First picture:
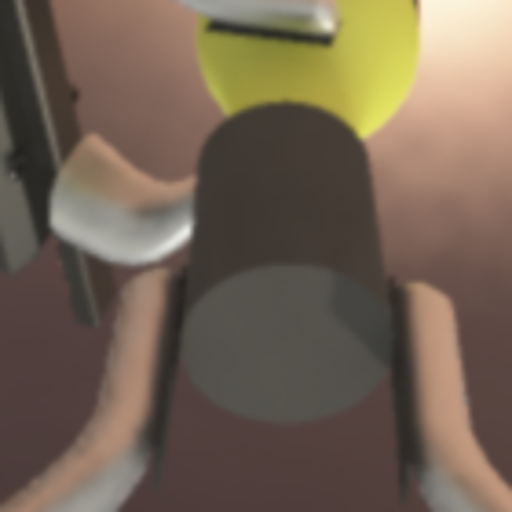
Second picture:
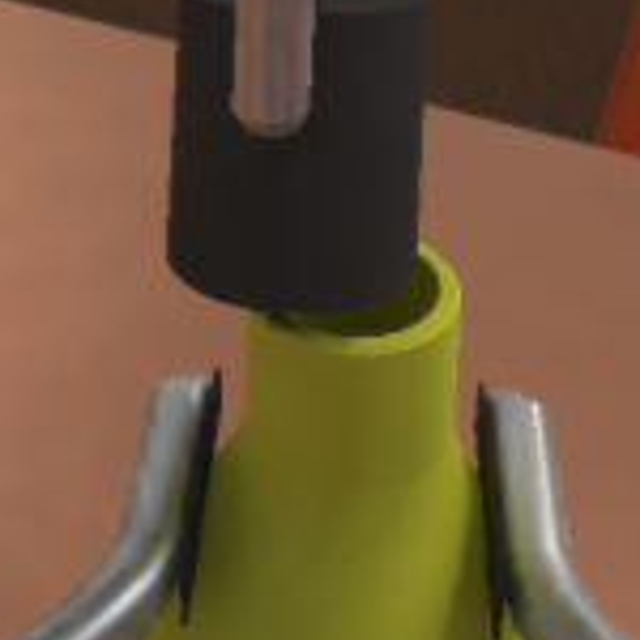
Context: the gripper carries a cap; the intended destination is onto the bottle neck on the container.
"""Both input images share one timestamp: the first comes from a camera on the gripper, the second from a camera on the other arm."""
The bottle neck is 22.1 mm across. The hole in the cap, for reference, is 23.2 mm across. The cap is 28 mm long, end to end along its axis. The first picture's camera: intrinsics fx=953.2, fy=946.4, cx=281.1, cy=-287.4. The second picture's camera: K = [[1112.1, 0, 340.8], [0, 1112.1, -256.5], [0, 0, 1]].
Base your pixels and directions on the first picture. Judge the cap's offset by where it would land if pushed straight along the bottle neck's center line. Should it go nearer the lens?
No
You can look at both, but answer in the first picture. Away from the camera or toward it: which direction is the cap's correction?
Away from the camera.
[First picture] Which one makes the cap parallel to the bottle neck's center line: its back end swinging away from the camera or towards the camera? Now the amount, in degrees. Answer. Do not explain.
2° away
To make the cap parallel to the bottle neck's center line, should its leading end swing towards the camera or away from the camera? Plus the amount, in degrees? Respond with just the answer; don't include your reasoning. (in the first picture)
2° towards
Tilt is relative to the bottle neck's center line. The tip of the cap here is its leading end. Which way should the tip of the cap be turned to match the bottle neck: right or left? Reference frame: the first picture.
Right
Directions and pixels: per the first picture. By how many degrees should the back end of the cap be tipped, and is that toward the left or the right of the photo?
8°, toward the left.
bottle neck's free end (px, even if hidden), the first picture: (283, 194)
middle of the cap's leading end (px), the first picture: (283, 170)
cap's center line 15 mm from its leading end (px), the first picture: (285, 255)
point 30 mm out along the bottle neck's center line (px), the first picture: (253, 384)
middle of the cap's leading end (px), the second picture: (291, 254)
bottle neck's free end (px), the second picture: (353, 281)
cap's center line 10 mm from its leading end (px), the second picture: (296, 158)
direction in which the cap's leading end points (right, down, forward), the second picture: [-0.05, 1.00, -0.02]
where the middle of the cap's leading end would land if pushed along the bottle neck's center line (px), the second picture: (291, 271)
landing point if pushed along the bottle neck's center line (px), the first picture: (285, 160)
